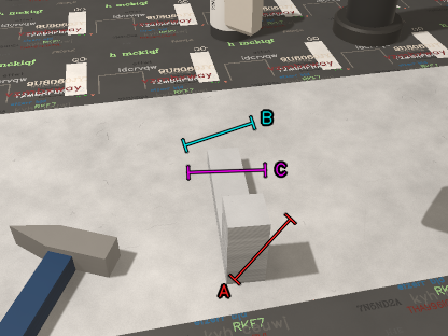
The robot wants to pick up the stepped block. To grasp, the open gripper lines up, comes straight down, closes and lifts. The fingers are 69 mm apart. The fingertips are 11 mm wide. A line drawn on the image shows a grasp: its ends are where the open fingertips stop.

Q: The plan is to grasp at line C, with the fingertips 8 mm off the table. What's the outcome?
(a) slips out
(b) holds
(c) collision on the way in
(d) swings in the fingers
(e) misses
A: b
